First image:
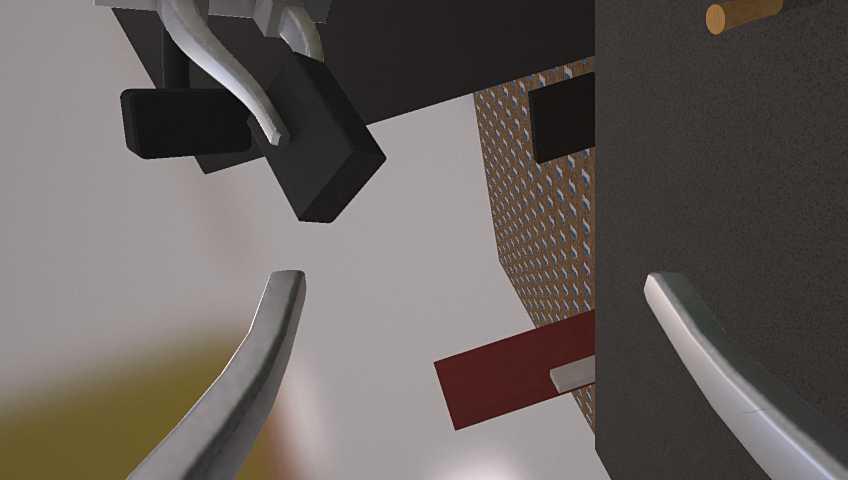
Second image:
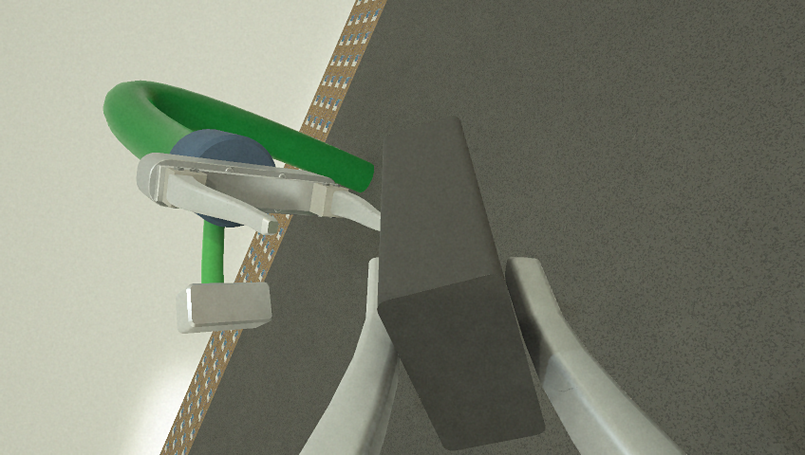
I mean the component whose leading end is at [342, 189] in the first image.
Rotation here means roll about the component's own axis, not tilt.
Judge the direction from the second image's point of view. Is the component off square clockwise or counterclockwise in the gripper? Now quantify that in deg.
19.3° counterclockwise
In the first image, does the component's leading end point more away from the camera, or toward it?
Toward
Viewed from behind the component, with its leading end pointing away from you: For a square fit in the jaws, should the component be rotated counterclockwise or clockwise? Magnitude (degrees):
19.3° clockwise
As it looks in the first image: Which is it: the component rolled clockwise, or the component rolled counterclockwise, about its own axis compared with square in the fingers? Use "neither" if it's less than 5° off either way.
Clockwise
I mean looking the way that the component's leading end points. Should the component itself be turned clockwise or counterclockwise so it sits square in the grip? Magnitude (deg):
19.3° clockwise
